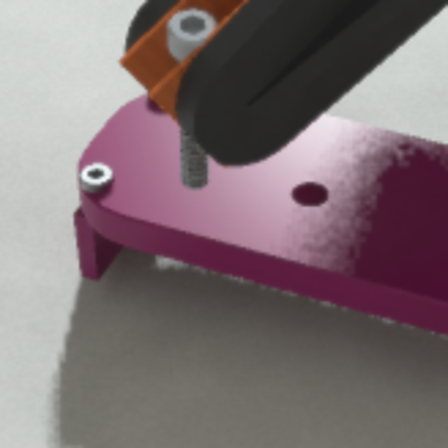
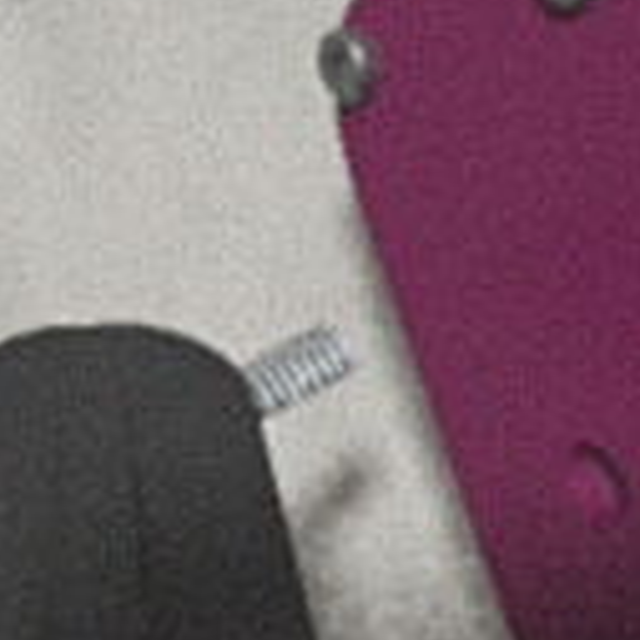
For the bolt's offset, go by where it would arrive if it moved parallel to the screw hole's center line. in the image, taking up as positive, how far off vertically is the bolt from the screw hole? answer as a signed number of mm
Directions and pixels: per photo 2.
+14.4 mm
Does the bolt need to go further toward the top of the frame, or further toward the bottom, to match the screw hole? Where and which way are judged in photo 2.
Further toward the bottom
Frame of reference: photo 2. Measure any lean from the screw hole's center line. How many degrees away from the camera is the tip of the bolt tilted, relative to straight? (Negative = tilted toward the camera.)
-9.3°
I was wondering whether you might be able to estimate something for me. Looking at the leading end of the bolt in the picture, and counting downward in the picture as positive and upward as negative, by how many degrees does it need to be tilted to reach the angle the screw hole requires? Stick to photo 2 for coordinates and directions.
+4.7°
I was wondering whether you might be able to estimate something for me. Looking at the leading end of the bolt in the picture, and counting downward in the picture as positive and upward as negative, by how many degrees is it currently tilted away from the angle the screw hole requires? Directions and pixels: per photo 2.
-4.7°
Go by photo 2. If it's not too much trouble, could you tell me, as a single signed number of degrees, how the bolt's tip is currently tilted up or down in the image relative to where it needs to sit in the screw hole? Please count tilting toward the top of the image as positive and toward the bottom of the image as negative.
+4.7°
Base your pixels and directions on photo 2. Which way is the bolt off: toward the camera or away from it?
Away from the camera, 8.8 mm.
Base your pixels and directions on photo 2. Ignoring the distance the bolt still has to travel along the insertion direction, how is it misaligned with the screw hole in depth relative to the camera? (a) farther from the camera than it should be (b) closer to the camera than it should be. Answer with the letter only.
a
